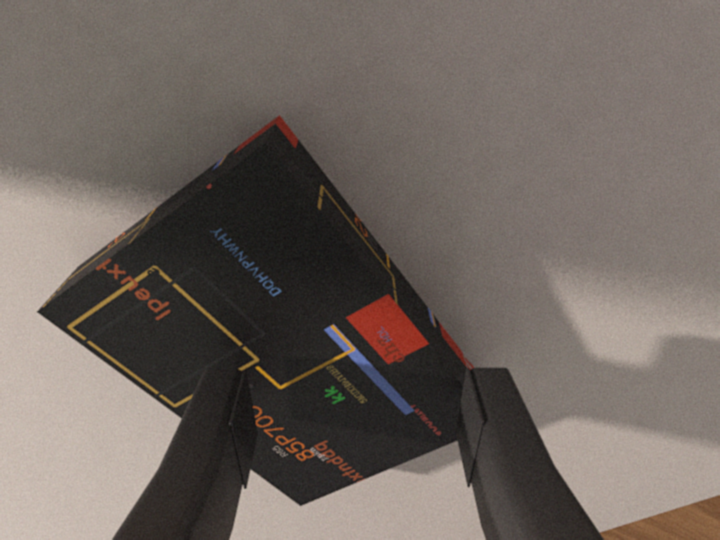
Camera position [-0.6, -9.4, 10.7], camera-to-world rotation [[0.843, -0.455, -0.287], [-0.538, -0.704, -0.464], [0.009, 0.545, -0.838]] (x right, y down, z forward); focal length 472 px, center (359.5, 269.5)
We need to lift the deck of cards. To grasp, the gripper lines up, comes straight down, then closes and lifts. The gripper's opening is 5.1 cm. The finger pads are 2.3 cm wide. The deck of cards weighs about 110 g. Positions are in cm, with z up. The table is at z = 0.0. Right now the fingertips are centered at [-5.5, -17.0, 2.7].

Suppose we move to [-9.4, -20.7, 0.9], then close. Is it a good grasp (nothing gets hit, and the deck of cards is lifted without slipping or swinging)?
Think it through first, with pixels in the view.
Open fingertips: [243, 466] and [394, 465]
Their height above the table: 0.9 cm
Way in: clear.
The fingers overlap it by 1.1 cm from their tips.
They meet a corner or a slope.
That's too steep for friction to hold.
Answer: No
